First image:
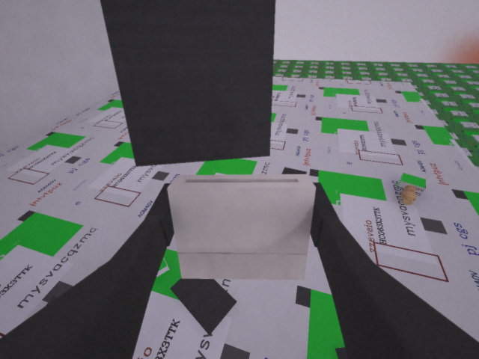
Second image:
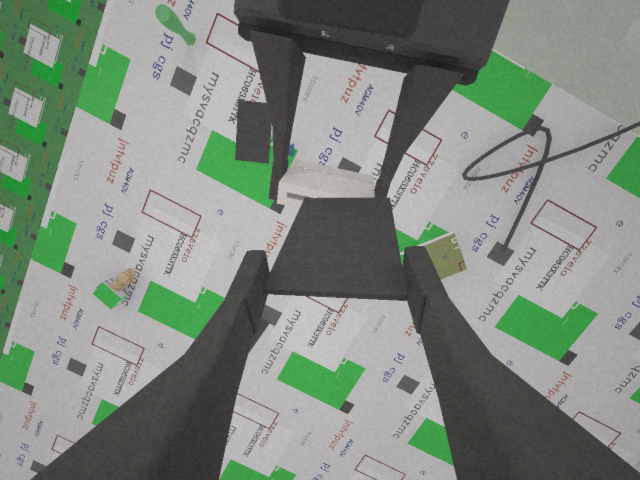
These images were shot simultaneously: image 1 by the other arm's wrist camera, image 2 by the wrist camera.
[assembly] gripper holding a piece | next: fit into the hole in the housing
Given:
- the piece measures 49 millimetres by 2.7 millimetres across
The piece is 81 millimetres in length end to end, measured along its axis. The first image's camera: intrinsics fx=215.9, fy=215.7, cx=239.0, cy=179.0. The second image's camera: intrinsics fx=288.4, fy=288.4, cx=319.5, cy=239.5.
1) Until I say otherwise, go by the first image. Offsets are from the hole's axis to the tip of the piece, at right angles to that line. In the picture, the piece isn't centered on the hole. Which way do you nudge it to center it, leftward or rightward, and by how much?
Rightward, 14 mm

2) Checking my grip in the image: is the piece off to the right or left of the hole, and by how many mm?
Left, 14 mm

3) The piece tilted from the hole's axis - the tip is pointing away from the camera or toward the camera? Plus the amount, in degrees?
0°

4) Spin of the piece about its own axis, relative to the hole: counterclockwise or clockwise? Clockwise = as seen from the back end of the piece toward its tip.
counterclockwise

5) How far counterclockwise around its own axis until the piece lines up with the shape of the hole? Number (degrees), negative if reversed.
-13

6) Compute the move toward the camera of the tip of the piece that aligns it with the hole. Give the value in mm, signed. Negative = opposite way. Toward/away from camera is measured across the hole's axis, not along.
-10

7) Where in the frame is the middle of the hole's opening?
(241, 180)

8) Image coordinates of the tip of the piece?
(206, 160)

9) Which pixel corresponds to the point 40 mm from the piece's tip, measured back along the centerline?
(196, 34)

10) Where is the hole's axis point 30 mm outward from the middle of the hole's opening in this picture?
(239, 109)

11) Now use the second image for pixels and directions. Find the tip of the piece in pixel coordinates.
(346, 199)

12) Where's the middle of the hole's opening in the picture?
(324, 203)

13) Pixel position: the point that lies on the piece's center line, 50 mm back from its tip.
(339, 245)

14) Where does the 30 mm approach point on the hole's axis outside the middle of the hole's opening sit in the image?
(317, 225)

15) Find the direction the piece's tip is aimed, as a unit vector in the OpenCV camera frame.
[0.14, -0.51, 0.85]

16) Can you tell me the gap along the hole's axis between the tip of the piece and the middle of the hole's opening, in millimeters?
13 mm

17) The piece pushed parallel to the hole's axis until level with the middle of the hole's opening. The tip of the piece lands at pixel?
(347, 191)

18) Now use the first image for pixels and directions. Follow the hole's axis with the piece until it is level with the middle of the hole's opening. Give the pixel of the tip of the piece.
(208, 191)
